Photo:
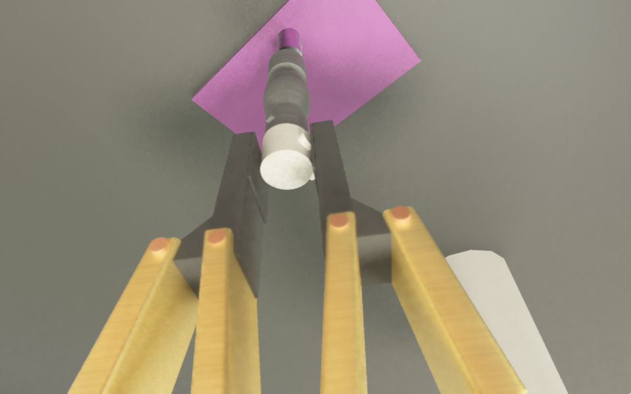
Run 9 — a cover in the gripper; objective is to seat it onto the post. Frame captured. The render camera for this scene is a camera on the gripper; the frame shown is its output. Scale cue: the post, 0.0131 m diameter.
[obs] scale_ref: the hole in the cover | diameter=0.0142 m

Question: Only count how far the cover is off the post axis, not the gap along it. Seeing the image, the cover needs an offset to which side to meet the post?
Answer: The right

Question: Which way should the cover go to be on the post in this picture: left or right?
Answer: right

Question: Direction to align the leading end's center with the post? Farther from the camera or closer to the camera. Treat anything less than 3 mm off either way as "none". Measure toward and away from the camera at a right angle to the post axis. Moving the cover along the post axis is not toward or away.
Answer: none
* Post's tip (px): (289, 58)
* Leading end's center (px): (287, 66)
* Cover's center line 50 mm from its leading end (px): (286, 127)
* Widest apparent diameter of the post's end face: 27 px
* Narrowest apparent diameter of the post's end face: 25 px
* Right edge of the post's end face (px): (302, 59)
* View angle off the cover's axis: 27 degrees
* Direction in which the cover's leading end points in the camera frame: [-0.05, -0.70, 0.71]
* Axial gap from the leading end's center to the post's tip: 10.1 mm
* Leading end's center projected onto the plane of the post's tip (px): (287, 57)
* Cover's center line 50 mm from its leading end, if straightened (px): (286, 127)
